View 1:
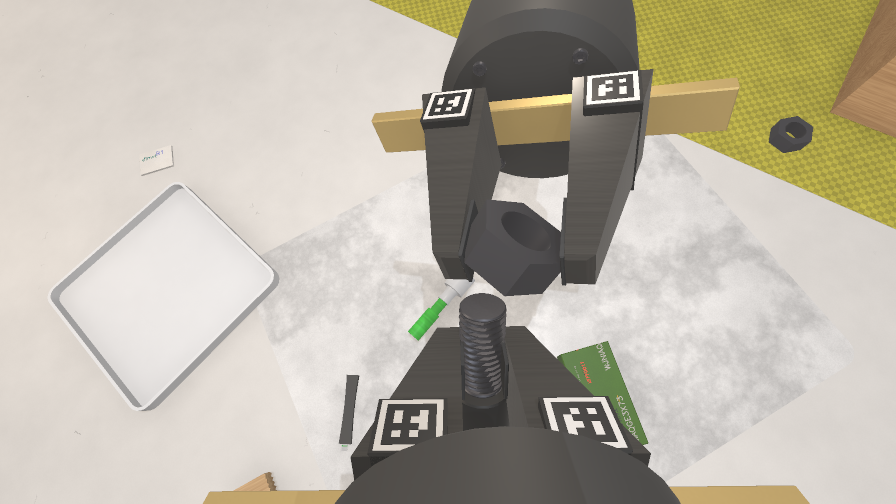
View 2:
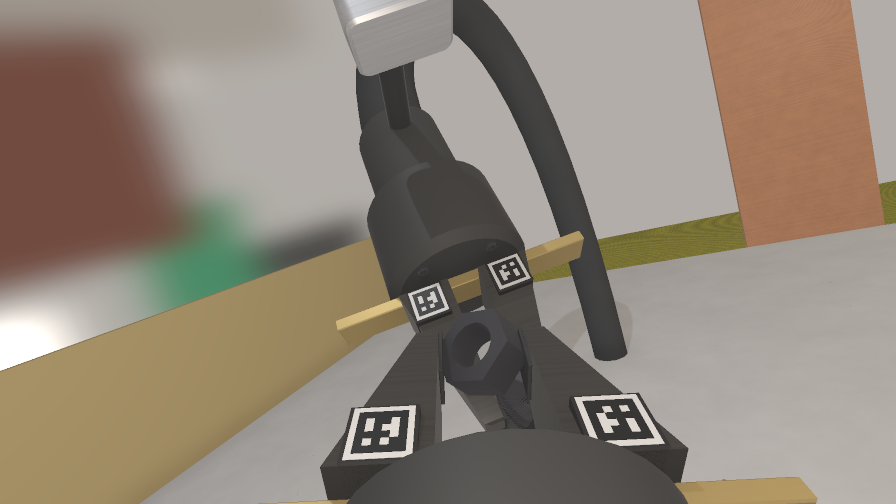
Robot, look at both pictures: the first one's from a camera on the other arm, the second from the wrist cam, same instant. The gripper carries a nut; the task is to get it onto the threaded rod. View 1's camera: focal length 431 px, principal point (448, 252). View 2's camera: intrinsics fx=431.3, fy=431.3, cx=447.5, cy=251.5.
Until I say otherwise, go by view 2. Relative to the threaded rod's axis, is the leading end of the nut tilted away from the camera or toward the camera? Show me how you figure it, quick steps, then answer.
Leading end at (492, 360)
10 mm back along its center line: (476, 348)
If it were straight, that would be at (489, 346)
The difference has a component of 1.4 px away from the camera
At about 2.62 px/mm, that's 1.4 / 2.62 = 0.5 mm
Its rear end leans asin(0.5 / 10) = 3° that way, so its leading end points toward the camera
Final answer: toward
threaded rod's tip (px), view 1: (482, 305)
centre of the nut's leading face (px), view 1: (503, 262)
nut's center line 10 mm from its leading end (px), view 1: (519, 239)
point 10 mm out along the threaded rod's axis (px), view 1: (482, 280)
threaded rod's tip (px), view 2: (512, 379)
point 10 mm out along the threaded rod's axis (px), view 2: (510, 368)
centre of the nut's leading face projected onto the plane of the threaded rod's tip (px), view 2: (496, 380)
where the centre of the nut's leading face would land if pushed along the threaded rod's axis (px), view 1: (501, 308)
